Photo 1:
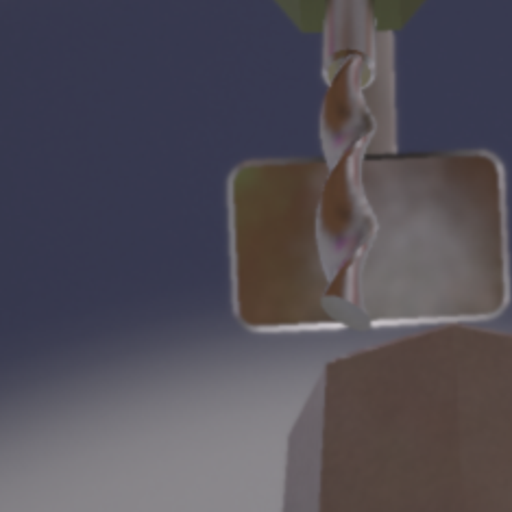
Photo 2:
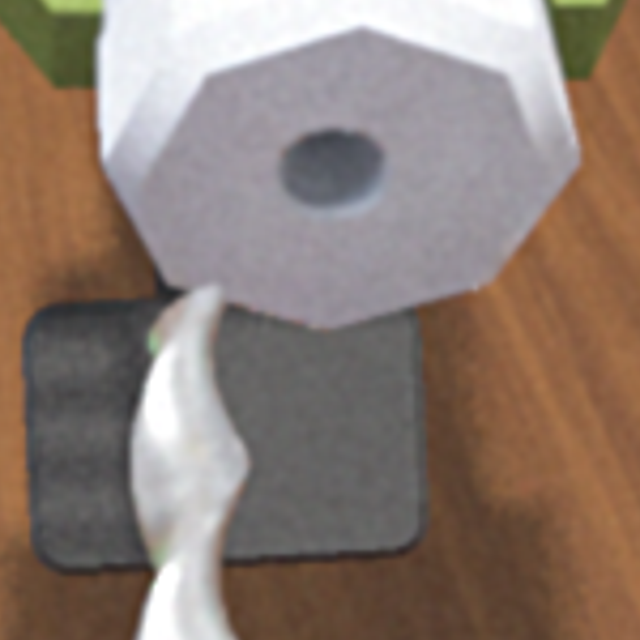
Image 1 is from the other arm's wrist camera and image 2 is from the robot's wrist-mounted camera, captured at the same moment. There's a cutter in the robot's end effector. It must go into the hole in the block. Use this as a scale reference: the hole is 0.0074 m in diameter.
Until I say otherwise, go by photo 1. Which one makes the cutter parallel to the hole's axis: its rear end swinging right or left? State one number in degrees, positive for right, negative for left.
1

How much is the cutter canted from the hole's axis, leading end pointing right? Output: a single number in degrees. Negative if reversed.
1

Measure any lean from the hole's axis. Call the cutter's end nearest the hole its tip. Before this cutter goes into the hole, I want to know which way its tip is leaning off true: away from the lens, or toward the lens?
Toward the lens

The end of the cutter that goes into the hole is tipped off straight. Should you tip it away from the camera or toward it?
away

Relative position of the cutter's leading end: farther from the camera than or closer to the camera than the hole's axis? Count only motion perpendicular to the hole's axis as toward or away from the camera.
Closer

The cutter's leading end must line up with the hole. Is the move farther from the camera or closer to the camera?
Farther

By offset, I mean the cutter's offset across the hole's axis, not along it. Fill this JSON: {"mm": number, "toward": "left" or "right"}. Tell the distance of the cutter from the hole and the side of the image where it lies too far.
{"mm": 10, "toward": "left"}

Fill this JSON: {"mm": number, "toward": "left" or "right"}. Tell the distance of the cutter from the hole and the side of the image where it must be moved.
{"mm": 10, "toward": "right"}
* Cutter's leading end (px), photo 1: [346, 313]
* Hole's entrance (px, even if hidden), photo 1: [447, 413]
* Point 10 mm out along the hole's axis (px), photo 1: [444, 332]
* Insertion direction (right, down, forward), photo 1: [0.04, 0.69, -0.72]
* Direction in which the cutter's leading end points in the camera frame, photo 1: [0.07, 0.66, -0.75]
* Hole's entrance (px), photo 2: [333, 175]
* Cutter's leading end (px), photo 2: [187, 320]
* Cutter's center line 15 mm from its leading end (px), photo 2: [190, 490]
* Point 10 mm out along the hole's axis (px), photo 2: [345, 278]
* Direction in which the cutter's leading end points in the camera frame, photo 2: [-0.01, -0.66, 0.75]
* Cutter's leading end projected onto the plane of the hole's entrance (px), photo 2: [181, 205]
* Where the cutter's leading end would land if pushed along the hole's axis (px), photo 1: [343, 402]

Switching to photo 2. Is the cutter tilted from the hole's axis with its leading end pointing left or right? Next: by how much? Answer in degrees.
1° right
